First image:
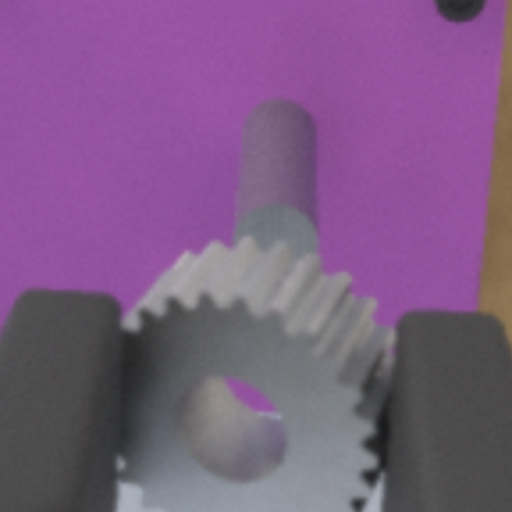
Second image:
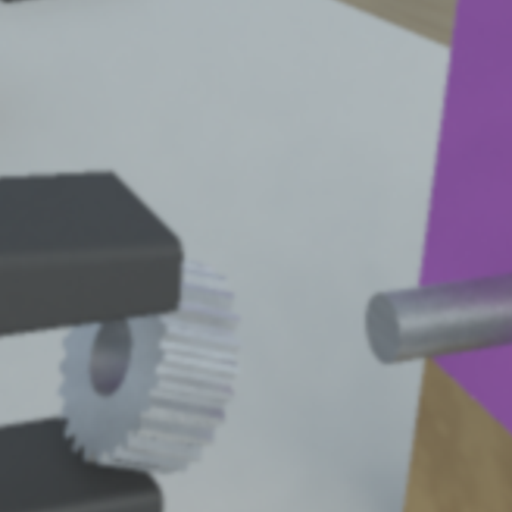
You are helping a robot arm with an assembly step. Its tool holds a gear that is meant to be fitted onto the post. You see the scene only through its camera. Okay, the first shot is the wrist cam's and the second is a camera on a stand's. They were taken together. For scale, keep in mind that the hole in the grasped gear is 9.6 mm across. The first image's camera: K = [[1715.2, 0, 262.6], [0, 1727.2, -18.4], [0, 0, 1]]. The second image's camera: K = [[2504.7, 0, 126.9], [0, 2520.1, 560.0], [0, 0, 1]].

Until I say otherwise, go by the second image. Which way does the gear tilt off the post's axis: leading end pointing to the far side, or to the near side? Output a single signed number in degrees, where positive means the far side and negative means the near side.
8
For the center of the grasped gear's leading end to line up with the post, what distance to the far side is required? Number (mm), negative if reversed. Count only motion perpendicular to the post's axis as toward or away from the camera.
2
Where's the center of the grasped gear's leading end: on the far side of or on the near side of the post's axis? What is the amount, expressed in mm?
near side, 2 mm
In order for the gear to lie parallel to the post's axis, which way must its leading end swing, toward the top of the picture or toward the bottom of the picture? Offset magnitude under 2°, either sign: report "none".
up
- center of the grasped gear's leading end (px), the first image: (271, 368)
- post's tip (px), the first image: (275, 243)
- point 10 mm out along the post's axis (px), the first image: (273, 291)
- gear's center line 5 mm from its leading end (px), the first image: (251, 399)
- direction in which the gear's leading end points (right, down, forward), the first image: [0.34, -0.31, 0.89]
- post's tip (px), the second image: (382, 328)
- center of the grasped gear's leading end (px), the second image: (183, 369)
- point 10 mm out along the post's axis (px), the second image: (308, 340)
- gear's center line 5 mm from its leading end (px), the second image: (146, 362)
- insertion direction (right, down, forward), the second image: [0.92, -0.17, 0.36]
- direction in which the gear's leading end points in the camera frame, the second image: [0.86, 0.12, 0.49]
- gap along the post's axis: 27 mm
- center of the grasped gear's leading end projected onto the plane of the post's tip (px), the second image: (390, 336)
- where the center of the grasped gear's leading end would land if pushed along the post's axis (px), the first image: (276, 224)
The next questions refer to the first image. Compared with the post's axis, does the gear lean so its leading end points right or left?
right
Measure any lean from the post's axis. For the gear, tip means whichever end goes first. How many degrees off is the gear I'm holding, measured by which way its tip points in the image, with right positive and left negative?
19°
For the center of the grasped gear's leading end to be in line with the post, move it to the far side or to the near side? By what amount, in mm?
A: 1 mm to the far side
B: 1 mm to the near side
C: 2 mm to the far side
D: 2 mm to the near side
C
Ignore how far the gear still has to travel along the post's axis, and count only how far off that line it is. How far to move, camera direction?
2 mm away from the camera.
